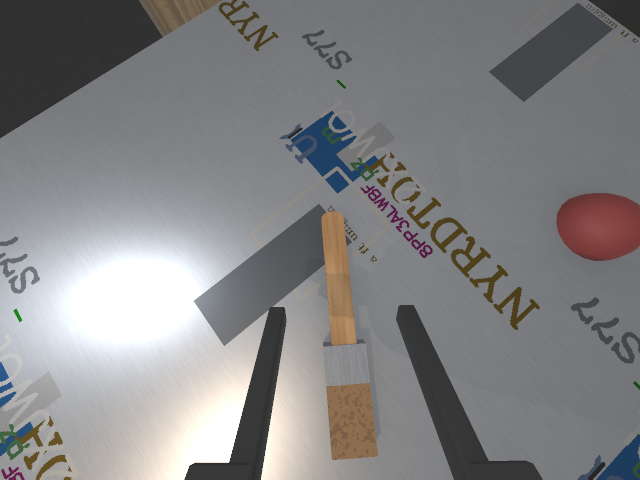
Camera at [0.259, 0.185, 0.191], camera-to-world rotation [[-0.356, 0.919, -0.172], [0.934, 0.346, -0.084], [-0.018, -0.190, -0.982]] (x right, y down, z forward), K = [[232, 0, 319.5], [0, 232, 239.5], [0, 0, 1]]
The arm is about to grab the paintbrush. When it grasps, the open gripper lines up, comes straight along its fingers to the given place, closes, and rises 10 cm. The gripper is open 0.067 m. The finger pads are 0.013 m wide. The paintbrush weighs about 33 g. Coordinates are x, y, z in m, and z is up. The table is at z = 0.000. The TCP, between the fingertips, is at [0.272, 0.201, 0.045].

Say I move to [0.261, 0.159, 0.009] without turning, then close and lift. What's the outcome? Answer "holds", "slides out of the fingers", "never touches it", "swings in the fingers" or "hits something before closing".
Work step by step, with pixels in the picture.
Open fingertips: [249, 274] and [334, 273]
Their height above the table: 0.009 m
Way in: a finger hits the paintbrush at [337, 287].
Answer: hits something before closing

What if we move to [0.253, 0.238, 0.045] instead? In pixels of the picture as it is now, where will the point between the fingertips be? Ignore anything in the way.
[410, 306]

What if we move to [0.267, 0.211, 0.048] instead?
[360, 313]

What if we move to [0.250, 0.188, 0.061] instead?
[334, 271]
